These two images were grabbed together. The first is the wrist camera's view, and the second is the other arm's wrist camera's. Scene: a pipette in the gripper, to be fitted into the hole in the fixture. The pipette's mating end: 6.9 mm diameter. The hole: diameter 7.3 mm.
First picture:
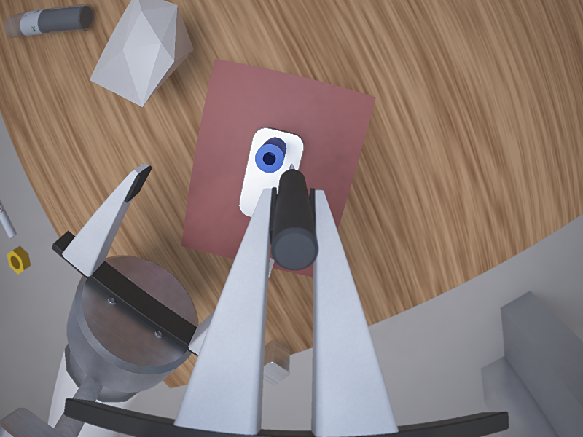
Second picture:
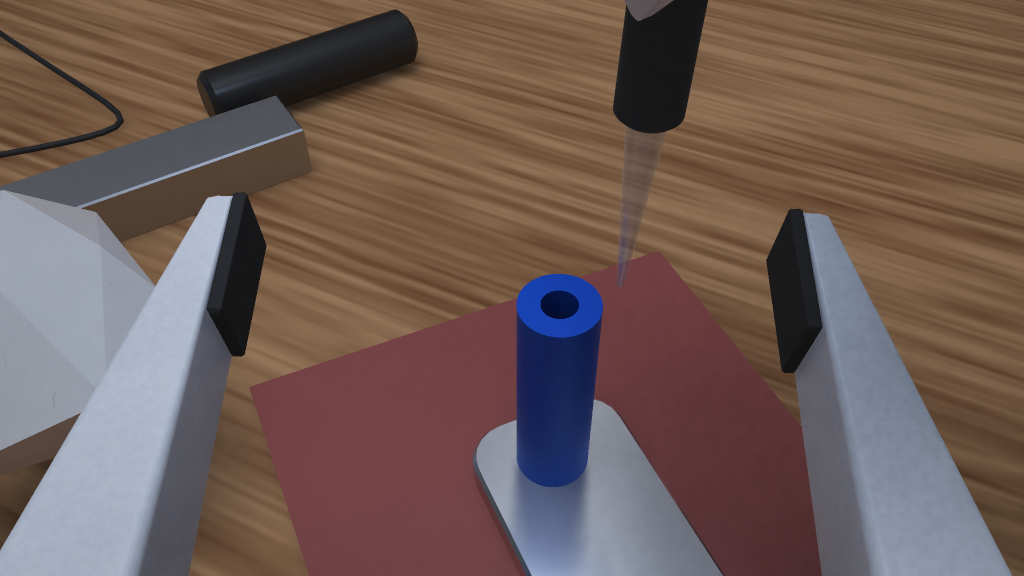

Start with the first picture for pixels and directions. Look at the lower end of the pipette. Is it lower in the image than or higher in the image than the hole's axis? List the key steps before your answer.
Tip at (291, 164), hole at (269, 158)
Gap along the axis ≈ 0.2 mm
Pushed straight in, it lands at (291, 164)
Its miss has a component of 5.9 px down in the image
Scale that way ≈ 1.77 px/mm
Offset = 5.9 / 1.77 = 3.3 mm
Final answer: Lower
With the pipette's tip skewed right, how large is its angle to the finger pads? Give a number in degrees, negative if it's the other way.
-1
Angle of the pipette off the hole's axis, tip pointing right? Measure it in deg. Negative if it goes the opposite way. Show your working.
Tip at (291, 164)
50 mm back along its center line: (292, 187)
If it were straight, that would be at (290, 184)
The difference has a component of 2.4 px right
At about 2.46 px/mm, that's 2.4 / 2.46 = 1.0 mm
Its rear end leans asin(1.0 / 50) = 1° that way, so its tip points left
Final answer: -1
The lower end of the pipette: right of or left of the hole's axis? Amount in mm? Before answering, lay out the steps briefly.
Tip at (291, 164), hole at (269, 158)
Gap along the axis ≈ 0.2 mm
Pushed straight in, it lands at (291, 164)
Its miss has a component of 22.3 px right
Scale that way ≈ 1.8 px/mm
Offset = 22.3 / 1.8 = 12.4 mm
Final answer: Right, 12.4 mm
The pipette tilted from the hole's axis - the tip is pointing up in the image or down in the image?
Up
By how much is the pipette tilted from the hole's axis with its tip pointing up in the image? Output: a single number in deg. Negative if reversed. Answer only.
2
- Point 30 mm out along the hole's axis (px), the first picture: (264, 167)
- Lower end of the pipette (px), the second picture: (620, 284)
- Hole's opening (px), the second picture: (559, 304)
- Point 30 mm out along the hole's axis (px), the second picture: (565, 181)
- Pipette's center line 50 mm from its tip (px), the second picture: (657, 59)
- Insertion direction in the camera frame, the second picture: [0.00, 0.69, 0.72]
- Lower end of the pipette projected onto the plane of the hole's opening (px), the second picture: (620, 285)
